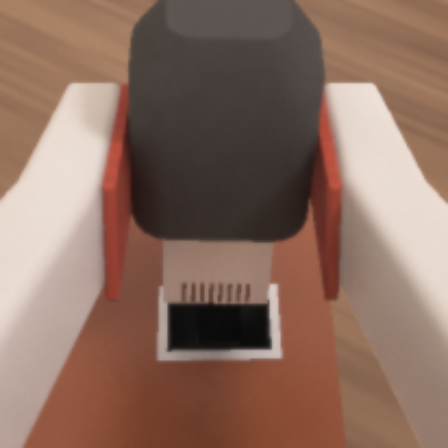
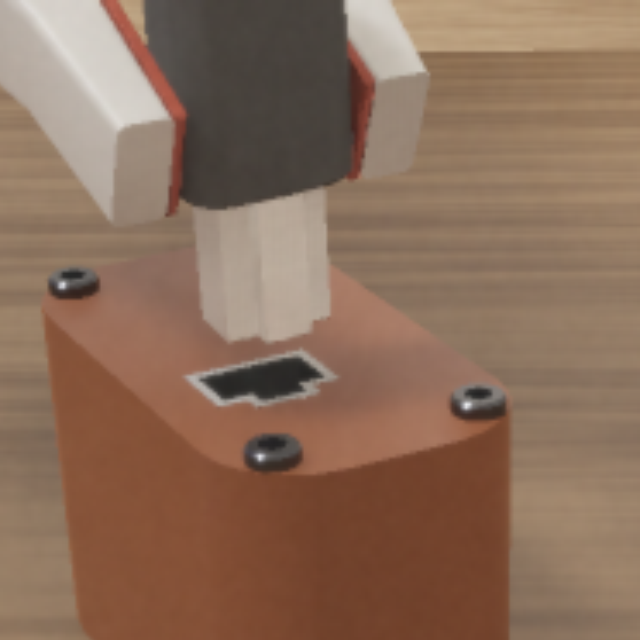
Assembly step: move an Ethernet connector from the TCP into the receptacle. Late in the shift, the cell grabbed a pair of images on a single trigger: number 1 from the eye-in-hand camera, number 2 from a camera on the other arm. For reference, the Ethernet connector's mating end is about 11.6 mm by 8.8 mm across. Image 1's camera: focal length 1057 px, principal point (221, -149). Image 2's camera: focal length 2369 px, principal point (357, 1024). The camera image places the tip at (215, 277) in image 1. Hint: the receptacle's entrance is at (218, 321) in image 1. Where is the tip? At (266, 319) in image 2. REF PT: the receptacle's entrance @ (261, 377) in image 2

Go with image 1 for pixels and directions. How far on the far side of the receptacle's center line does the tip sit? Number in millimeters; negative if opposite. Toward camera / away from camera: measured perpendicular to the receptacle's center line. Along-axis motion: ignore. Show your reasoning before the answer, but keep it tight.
Image 1: tip at (215, 277), receptacle at (218, 321)
Image 2: tip at (266, 319), receptacle at (261, 377)
Let g be the gap along the axis, d the offset away from image 1's camera, and s the offset to the right in image 1
s ≈ -0.4 mm
In image 1 it looks 4.5 mm out along the axis: 0.49 g + 0.87 d = 4.5
In image 2 it looks 5.8 mm out along the axis: 0.92 g - 0.35 d - 0.15 s = 5.8
Solving: g = 6.8 mm, d = 1.4 mm
=> 1.4
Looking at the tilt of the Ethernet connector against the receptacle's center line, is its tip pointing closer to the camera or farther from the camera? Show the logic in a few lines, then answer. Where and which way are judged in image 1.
Tip at (215, 277)
30 mm back along its center line: (224, 92)
If it were straight, that would be at (214, 103)
The difference has a component of 10.8 px farther from the camera
At about 8.19 px/mm, that's 10.8 / 8.19 = 1.3 mm
Its tail end leans asin(1.3 / 30) = 2° that way, so its tip points closer to the camera
=> closer
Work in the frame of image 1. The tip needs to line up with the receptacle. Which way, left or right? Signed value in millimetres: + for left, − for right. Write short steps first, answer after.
Tip at (215, 277), receptacle at (218, 321)
Gap along the axis ≈ 6.8 mm
Pushed straight in, it lands at (215, 309)
Its miss has a component of 3.3 px left
Scale that way ≈ 8.57 px/mm
Offset = 3.3 / 8.57 = 0.4 mm
=> -0.4
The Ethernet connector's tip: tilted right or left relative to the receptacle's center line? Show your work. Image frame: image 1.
Tip at (215, 277)
30 mm back along its center line: (224, 92)
If it were straight, that would be at (214, 103)
The difference has a component of 10.5 px right
At about 10.33 px/mm, that's 10.5 / 10.33 = 1.0 mm
Its tail end leans asin(1.0 / 30) = 2° that way, so its tip points left
=> left
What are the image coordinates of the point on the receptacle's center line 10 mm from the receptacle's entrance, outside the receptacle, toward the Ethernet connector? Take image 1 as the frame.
(218, 272)
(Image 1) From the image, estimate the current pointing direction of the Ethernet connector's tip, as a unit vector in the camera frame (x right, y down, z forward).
[-0.03, 0.82, 0.57]
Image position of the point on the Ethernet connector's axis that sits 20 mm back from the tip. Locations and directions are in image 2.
(253, 126)
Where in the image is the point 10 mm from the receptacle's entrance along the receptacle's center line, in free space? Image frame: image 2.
(256, 285)
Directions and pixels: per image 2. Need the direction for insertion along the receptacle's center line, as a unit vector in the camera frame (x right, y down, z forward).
[0.03, 0.79, 0.62]
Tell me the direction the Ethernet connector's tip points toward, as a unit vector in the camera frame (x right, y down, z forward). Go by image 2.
[0.04, 0.75, 0.66]
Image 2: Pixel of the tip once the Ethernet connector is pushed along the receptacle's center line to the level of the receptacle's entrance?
(270, 381)
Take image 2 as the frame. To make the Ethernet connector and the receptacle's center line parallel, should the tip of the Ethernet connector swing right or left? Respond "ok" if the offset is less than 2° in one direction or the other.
ok
